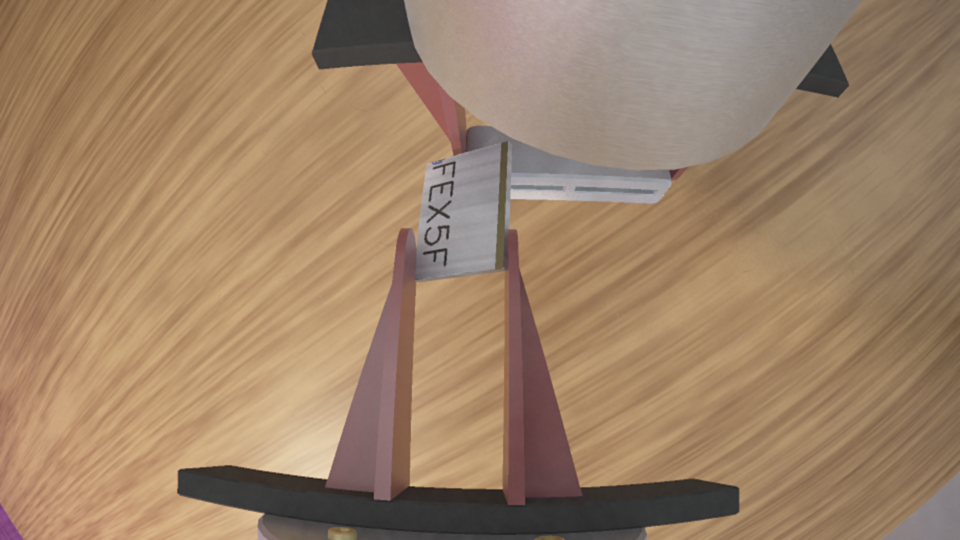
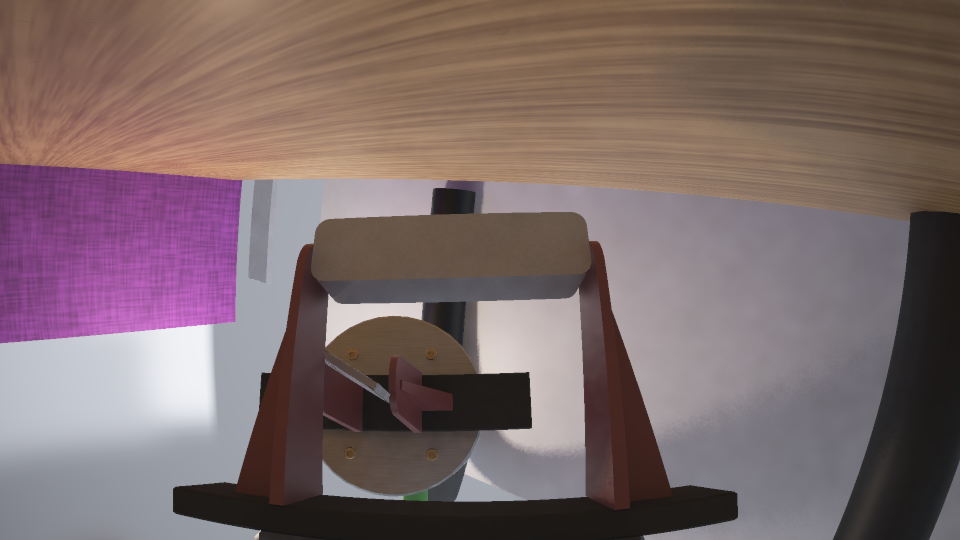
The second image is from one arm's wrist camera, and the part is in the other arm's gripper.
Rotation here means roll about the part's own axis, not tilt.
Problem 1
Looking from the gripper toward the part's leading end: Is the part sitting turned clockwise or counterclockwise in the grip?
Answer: counterclockwise
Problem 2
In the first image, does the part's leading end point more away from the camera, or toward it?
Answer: away
